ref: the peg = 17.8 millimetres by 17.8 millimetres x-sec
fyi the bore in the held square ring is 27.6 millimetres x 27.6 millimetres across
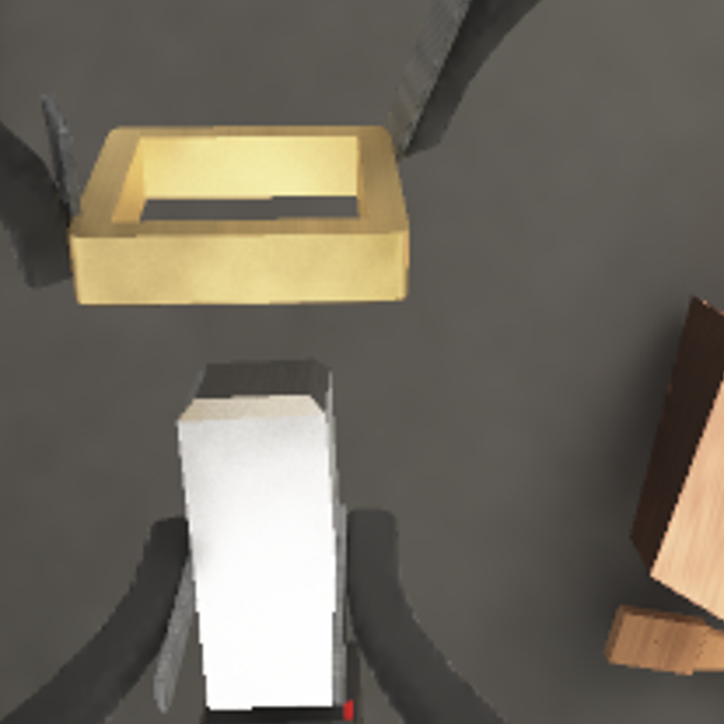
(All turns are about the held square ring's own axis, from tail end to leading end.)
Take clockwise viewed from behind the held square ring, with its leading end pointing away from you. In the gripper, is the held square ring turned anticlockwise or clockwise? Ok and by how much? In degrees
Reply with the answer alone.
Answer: Clockwise, 22 degrees

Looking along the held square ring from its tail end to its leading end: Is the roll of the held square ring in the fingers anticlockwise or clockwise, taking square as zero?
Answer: Clockwise

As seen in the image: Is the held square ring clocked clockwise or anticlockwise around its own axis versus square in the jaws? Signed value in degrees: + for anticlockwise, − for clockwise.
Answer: -22

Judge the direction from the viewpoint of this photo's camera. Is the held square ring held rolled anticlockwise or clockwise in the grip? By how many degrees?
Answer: Clockwise, 22 degrees
